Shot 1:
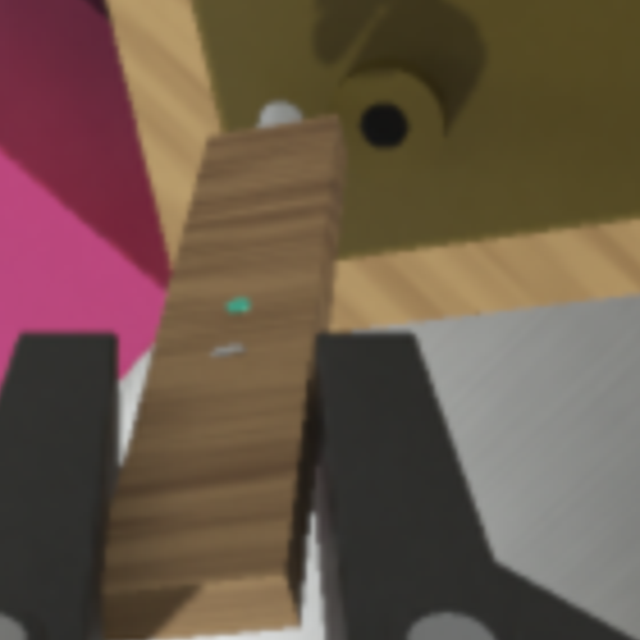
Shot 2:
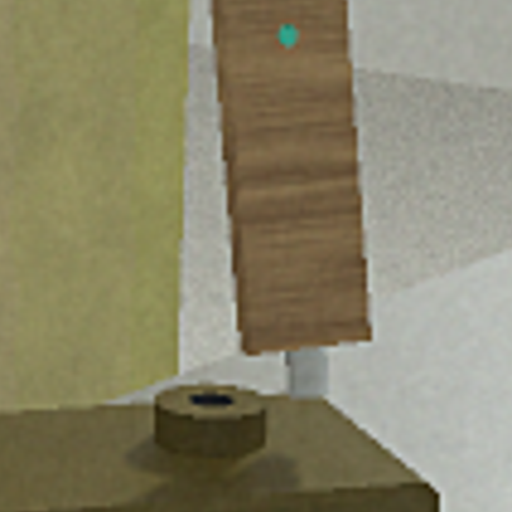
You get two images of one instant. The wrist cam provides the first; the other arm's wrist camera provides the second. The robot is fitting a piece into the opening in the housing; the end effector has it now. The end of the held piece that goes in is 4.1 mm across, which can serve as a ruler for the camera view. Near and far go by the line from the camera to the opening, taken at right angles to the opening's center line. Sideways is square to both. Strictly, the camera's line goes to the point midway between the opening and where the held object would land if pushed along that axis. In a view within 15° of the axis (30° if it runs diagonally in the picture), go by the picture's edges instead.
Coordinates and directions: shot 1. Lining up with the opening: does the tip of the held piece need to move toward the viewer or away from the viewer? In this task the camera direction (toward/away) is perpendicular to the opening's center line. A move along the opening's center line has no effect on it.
Toward

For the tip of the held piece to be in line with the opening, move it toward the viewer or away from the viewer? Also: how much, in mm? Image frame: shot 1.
Toward, 4.6 mm

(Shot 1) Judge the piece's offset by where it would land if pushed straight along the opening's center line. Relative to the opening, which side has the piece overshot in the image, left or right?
Left

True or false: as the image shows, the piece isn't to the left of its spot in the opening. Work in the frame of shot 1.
False

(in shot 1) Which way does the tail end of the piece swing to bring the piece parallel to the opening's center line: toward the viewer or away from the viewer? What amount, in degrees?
Toward, 6.9 degrees

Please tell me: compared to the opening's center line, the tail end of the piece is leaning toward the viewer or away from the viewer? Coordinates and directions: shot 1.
Away

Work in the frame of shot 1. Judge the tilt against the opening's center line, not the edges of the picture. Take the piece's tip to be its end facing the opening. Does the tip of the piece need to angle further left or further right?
Further right

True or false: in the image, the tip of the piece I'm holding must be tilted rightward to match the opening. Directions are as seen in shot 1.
True

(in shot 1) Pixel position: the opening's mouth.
[383, 125]

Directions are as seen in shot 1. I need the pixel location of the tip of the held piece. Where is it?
[281, 121]

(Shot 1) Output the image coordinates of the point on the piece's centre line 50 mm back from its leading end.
[221, 456]

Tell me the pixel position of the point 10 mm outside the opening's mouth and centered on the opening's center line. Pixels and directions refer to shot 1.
[369, 157]

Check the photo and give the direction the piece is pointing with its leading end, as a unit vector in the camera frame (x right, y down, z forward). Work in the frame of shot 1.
[0.12, -0.41, 0.90]

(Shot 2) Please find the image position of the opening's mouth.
[211, 400]

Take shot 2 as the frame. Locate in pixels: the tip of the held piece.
[309, 395]

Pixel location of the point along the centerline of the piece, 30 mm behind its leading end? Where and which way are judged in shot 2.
[285, 85]

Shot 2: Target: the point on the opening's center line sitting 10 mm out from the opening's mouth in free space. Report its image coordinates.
[215, 301]

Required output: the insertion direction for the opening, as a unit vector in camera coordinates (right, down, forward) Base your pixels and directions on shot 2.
[-0.02, 0.92, 0.40]

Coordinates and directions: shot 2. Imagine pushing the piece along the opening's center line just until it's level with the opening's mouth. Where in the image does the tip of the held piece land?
[309, 400]

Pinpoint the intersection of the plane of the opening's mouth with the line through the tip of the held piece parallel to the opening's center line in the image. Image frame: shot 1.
[282, 119]
